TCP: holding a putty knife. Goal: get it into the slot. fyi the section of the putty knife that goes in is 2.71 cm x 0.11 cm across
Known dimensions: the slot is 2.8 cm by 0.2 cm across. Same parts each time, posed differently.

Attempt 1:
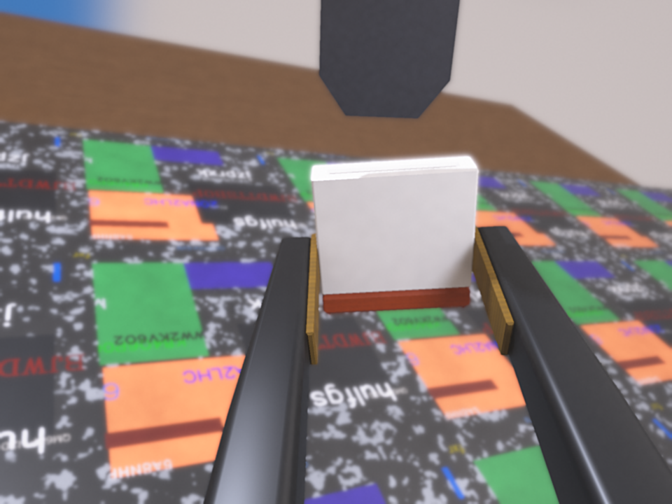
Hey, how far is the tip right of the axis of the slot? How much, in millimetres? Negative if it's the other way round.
-2

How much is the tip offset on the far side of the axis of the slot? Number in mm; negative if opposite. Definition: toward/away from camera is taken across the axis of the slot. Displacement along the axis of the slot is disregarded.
1

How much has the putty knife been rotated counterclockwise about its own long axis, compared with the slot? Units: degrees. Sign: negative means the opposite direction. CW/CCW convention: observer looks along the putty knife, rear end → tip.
0

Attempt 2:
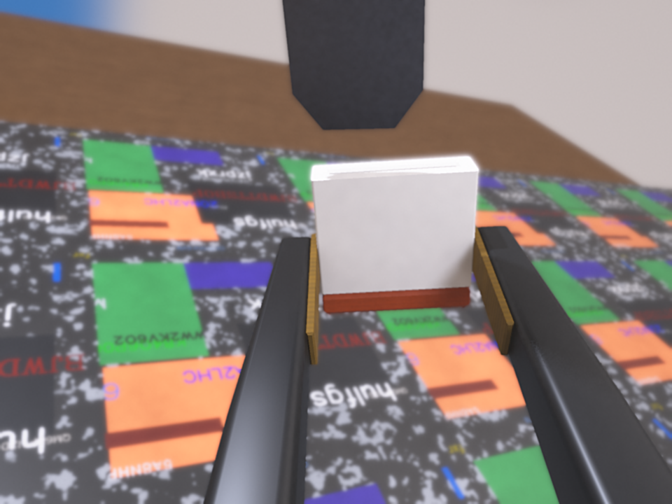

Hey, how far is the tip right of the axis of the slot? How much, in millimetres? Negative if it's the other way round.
-7

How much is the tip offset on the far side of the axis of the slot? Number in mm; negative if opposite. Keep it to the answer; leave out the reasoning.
0

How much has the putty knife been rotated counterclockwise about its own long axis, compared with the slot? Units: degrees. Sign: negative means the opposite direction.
-7

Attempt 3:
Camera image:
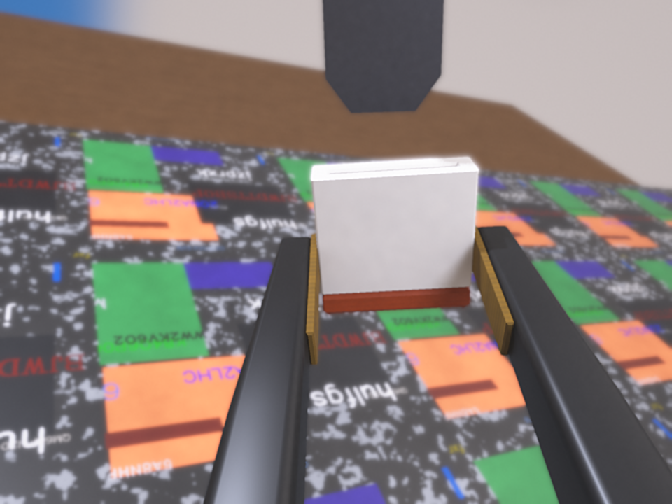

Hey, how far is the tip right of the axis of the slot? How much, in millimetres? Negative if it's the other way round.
-2

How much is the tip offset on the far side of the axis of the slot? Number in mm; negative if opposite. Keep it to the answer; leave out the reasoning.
16

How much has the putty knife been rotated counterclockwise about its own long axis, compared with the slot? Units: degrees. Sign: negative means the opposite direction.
0

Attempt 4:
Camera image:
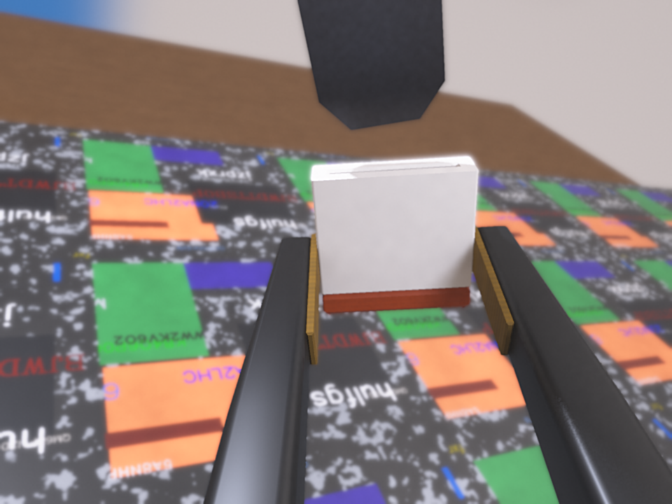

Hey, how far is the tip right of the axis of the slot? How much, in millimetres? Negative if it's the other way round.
-1

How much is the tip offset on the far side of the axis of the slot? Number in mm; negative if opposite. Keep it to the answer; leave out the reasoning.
5

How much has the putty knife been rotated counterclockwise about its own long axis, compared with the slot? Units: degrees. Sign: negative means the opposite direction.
-1
